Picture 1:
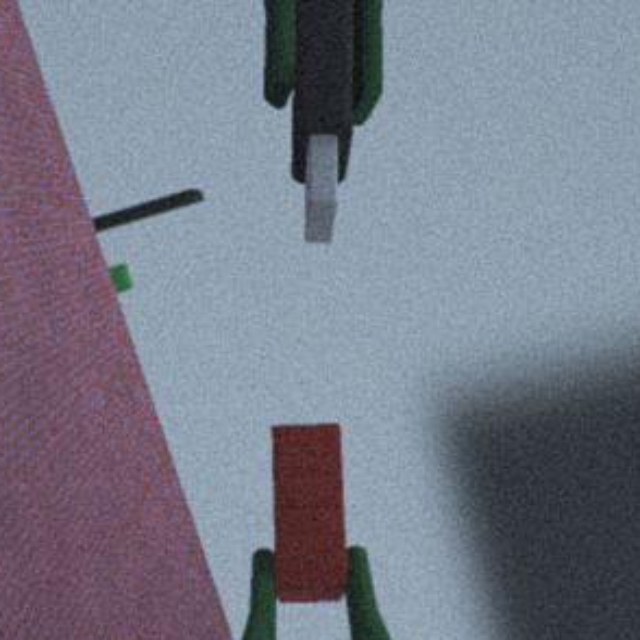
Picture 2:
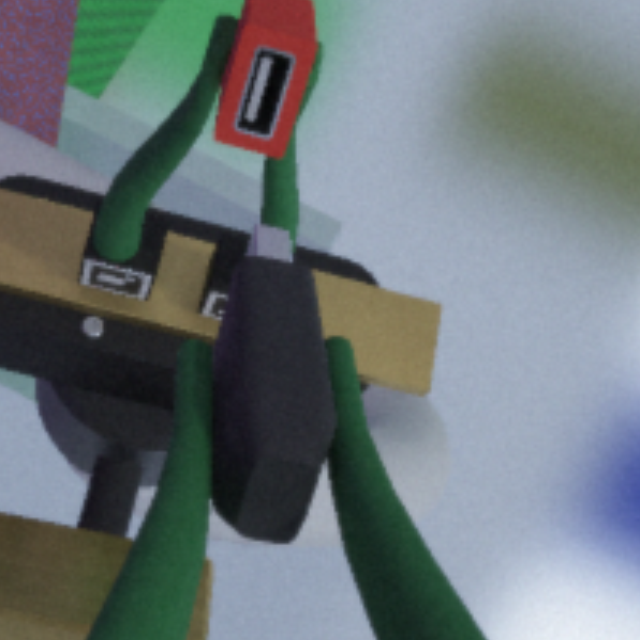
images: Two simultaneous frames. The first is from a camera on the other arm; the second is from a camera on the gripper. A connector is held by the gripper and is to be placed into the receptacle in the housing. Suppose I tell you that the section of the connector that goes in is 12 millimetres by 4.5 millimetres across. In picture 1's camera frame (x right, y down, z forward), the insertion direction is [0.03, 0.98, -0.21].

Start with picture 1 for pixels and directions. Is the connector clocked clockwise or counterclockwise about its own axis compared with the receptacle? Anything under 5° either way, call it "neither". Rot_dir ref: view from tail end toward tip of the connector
neither
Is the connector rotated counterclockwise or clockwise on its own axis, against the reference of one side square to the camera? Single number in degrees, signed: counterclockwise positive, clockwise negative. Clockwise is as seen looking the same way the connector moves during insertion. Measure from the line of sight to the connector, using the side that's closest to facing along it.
4
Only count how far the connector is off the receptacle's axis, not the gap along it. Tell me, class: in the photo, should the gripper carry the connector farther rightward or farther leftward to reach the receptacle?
It should carry it farther leftward.
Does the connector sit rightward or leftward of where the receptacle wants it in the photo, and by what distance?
Rightward, 3.8 mm
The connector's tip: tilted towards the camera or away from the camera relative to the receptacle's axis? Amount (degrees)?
towards, 1°
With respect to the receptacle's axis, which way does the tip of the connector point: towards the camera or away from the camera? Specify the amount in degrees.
towards, 1°
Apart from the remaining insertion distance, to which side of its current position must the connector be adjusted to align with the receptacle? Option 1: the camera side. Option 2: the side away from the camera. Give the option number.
2
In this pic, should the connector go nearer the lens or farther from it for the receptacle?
Farther
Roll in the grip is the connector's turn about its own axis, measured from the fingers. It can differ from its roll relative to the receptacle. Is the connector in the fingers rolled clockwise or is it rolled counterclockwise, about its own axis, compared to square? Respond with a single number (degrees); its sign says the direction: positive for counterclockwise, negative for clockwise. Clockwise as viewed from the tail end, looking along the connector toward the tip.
-14
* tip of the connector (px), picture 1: (320, 223)
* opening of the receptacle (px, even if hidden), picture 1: (305, 441)
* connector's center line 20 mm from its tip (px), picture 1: (321, 116)
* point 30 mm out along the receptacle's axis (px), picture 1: (299, 277)
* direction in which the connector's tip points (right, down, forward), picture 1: [-0.02, 0.97, -0.23]
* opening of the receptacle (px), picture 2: (264, 93)
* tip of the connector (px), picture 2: (260, 268)
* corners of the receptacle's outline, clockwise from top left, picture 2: (259, 48), (292, 57), (268, 136), (236, 127)
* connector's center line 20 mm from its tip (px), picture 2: (265, 349)
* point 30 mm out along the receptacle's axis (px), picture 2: (260, 170)
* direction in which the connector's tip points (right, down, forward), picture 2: [-0.02, -0.46, 0.89]
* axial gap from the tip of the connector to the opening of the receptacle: 33.0 mm
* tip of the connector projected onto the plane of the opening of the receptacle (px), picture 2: (264, 170)
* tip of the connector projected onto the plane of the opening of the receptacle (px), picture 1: (328, 418)
